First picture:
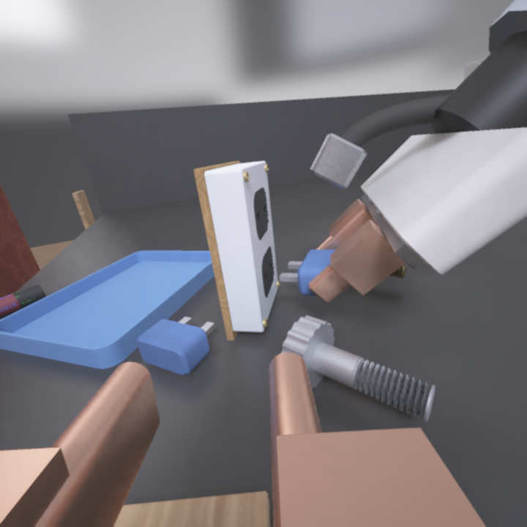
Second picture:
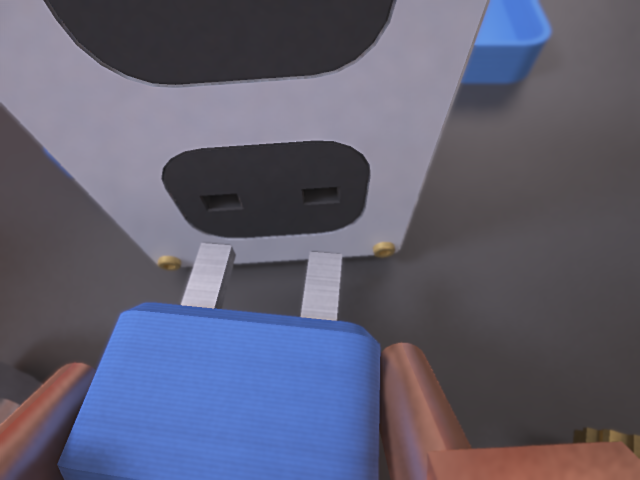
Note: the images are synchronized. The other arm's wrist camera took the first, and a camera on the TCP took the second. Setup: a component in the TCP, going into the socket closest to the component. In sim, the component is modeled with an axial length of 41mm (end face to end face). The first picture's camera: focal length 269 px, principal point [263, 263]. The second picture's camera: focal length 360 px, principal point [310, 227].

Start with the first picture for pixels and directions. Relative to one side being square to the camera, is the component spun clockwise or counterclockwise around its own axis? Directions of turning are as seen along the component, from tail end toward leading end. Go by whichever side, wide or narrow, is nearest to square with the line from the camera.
counterclockwise

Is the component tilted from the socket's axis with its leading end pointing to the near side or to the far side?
far side

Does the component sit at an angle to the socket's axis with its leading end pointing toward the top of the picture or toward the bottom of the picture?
up

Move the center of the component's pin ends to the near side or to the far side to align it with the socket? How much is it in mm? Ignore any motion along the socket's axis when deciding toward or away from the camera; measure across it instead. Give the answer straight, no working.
near side, 0.2 mm
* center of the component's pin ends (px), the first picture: [284, 270]
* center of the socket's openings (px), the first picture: [268, 271]
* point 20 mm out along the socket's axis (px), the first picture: [293, 270]
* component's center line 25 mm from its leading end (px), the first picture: [316, 271]
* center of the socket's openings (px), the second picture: [271, 199]
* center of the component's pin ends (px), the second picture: [272, 251]
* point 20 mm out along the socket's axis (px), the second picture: [270, 284]
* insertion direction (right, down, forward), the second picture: [-0.05, -0.86, 0.52]
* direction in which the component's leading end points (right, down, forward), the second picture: [0.12, -0.83, 0.54]
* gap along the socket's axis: 12.9 mm
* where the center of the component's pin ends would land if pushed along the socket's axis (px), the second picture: [272, 199]
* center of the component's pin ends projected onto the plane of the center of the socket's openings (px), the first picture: [268, 271]

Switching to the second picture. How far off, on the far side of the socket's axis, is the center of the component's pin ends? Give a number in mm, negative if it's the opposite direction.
0.0
